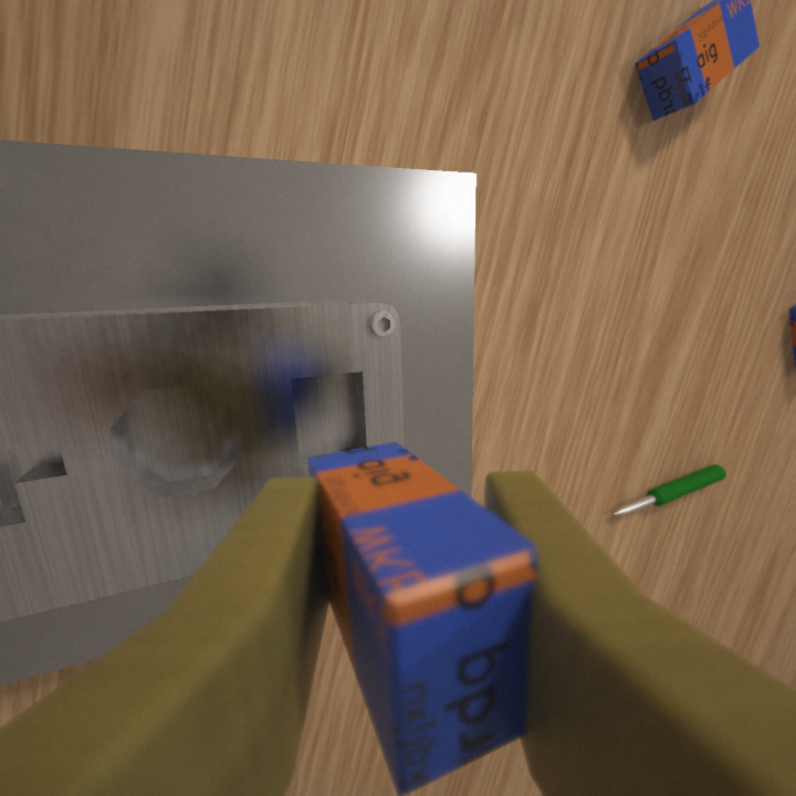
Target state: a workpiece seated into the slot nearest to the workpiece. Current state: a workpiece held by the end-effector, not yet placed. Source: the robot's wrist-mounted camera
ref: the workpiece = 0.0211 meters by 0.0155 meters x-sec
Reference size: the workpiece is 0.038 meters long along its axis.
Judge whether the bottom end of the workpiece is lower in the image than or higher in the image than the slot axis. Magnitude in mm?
5 mm lower
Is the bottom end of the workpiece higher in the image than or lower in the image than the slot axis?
Lower
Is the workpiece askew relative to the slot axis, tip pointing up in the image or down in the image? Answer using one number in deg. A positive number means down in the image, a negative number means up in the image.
3
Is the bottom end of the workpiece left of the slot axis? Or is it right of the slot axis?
Left
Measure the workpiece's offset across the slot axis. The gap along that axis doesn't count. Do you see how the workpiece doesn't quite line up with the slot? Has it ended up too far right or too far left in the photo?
It's ended up too far left.
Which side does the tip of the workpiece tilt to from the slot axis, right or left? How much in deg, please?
1 degree left
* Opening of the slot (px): (331, 420)
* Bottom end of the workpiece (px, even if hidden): (356, 505)
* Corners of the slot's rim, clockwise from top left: (291, 379), (362, 371), (367, 457), (300, 469)
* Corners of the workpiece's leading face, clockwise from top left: (311, 459), (391, 445), (396, 545), (322, 566)
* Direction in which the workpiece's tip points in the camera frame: [-0.37, -0.18, 0.91]
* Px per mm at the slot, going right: 4.0
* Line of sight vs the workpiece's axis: 30 degrees
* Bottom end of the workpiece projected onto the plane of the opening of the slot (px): (319, 442)
